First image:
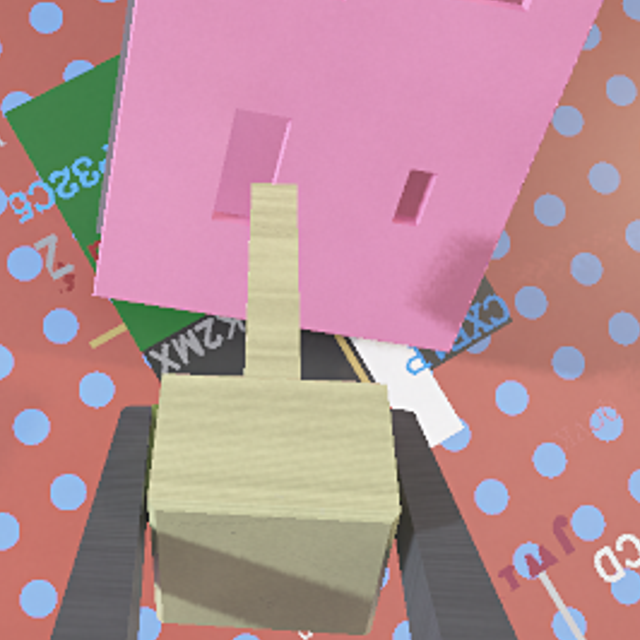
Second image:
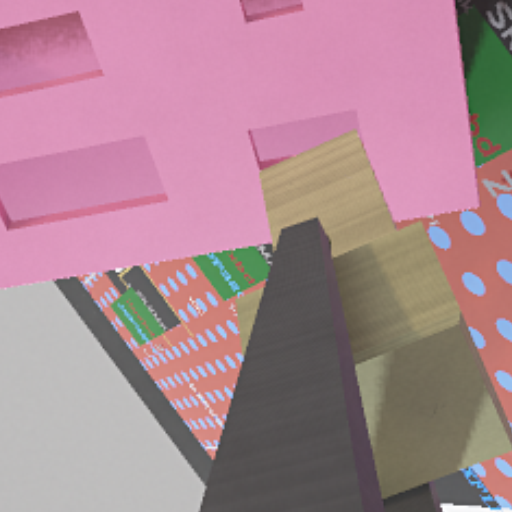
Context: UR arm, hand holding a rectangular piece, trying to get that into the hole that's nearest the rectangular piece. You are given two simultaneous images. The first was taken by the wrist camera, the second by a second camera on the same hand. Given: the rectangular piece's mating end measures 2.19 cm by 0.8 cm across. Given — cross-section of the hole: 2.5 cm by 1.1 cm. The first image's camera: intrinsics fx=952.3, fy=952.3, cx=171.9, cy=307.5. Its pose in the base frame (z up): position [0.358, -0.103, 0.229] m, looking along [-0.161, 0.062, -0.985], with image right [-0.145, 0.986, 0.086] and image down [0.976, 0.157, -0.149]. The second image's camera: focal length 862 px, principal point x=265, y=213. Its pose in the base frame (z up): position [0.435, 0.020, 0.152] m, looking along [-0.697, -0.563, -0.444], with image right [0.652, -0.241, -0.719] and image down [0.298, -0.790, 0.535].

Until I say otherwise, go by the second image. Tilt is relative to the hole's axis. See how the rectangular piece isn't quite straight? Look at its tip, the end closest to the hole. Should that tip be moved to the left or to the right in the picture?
Right

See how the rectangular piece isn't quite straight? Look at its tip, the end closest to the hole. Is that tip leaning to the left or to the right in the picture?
Left

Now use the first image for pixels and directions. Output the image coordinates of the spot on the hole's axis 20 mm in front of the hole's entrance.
x=252, y=223

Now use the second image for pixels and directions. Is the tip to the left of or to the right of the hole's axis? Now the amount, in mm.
1.5 mm right

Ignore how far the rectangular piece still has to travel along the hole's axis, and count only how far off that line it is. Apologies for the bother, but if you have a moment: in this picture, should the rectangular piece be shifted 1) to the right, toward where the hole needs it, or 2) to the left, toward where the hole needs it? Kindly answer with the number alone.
2

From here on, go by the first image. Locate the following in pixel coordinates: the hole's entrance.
x=250, y=170

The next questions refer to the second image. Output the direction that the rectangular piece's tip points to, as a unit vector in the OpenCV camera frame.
[-0.11, -0.57, 0.82]

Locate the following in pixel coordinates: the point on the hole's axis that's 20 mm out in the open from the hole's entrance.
x=306, y=190

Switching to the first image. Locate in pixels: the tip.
x=271, y=227

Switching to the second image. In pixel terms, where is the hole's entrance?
x=306, y=140

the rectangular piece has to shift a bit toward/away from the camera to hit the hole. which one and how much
away, 4.5 mm

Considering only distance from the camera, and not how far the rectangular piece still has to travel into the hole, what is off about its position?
It is too close to the camera

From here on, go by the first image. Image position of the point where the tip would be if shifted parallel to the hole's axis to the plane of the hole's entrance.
x=268, y=184

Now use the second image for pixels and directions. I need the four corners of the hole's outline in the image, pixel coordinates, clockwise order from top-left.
x=247, y=130, x=356, y=109, x=364, y=150, x=259, y=170

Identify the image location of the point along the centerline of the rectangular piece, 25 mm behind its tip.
x=333, y=232

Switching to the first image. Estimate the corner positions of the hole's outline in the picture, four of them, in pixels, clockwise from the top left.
x=235, y=108, x=292, y=118, x=263, y=228, x=211, y=219

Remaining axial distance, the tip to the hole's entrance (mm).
16.5 mm

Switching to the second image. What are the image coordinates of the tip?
x=313, y=162

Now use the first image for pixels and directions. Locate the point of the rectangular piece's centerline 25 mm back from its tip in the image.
x=270, y=323

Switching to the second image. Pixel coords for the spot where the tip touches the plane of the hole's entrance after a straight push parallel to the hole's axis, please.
x=312, y=123

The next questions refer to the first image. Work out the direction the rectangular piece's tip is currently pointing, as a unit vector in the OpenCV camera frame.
[0.08, -0.70, 0.71]

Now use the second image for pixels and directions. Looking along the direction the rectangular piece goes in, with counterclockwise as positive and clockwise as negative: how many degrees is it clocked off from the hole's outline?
10°

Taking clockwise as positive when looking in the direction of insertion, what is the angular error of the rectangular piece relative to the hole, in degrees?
-10°

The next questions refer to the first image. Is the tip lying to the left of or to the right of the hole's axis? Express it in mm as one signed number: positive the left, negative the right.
-3.3

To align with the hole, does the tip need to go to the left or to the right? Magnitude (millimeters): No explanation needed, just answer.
3.3 mm left
